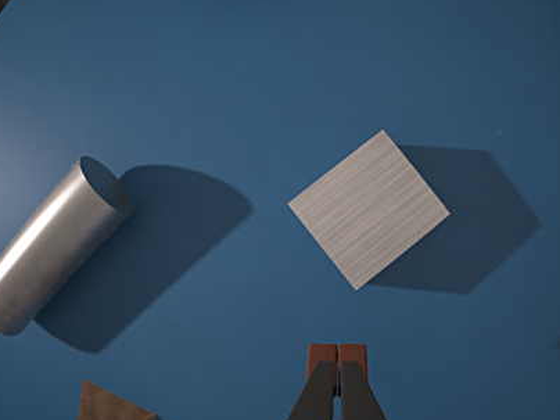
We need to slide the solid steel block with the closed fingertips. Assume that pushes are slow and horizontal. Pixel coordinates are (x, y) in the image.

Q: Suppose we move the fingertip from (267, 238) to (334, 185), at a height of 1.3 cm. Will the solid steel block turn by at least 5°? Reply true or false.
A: true
